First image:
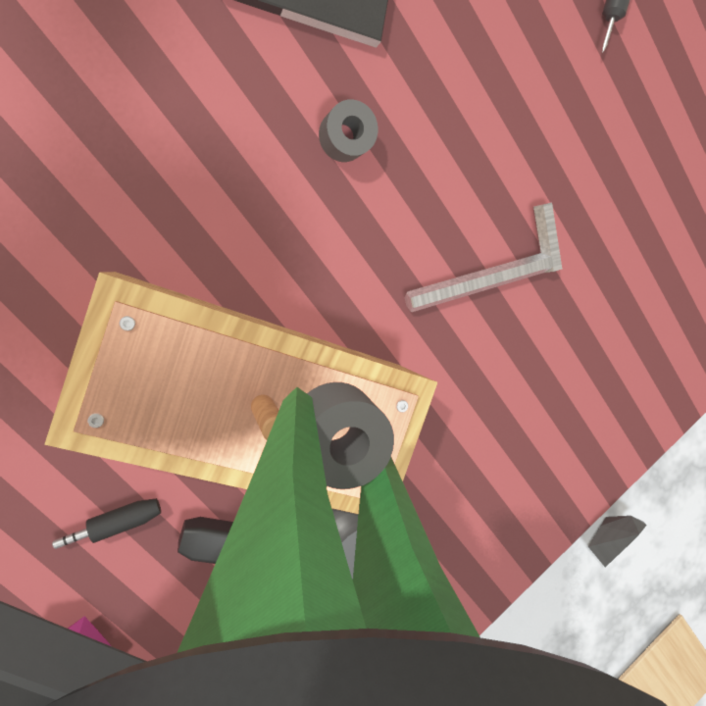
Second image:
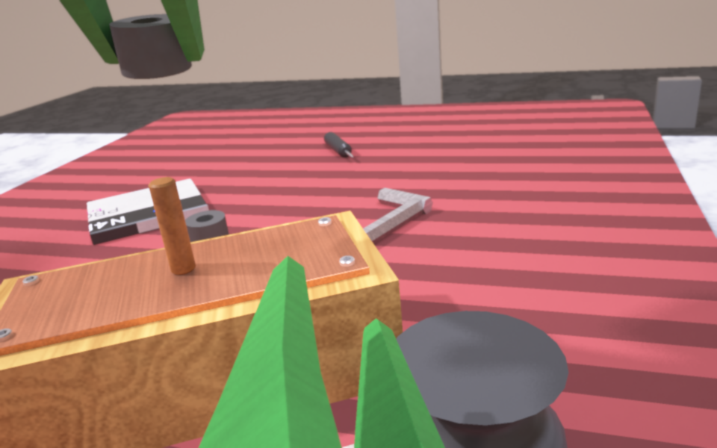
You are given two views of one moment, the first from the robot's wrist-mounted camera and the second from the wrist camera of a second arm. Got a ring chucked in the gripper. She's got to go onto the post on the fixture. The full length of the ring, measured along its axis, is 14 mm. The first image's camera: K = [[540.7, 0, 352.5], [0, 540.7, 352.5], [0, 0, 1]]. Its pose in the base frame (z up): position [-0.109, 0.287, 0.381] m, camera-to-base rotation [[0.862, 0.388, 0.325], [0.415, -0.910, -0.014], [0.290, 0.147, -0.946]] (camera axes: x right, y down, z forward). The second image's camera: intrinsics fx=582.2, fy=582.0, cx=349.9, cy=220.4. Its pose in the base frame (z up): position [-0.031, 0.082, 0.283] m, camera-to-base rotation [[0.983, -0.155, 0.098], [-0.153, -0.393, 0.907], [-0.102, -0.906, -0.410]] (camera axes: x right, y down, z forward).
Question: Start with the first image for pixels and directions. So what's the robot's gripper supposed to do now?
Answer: Swing the ring's tail end 6° toward the top of the picture, pivoting on its leading end. Move the ring 9.4 mm left and 10.2 mm toward the bottom of the picture. Then push it straight on.
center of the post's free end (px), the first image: (276, 430)
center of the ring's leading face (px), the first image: (333, 422)
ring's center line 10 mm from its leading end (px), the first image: (344, 438)
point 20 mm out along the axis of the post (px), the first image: (288, 452)
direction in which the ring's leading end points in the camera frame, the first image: [-0.28, -0.24, 0.93]
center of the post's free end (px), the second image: (161, 180)
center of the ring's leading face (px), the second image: (157, 69)
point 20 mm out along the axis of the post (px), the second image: (145, 116)
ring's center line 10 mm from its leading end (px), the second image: (150, 36)
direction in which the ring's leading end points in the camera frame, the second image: [0.05, 0.87, 0.49]
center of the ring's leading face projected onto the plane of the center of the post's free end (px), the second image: (179, 165)
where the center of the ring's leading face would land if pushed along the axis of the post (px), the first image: (306, 394)
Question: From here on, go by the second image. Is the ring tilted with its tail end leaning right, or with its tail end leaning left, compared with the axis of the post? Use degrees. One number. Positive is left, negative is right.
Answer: -1
